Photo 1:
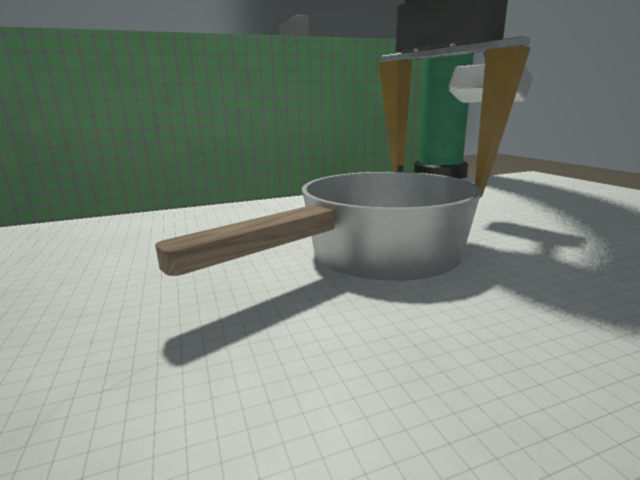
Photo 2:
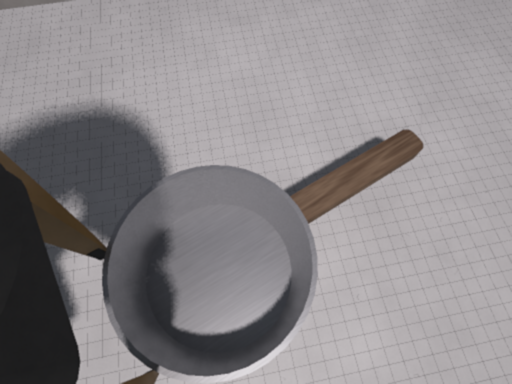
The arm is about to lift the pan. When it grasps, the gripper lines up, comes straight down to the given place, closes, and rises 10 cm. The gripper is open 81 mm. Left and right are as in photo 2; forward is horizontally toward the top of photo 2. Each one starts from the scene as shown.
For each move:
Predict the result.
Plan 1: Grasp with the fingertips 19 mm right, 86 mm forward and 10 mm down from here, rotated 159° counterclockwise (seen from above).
It swings in the fingers, since they grip too far from its center of mass.
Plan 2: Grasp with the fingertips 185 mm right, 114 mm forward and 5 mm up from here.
It swings in the fingers, since they grip too far from its center of mass.
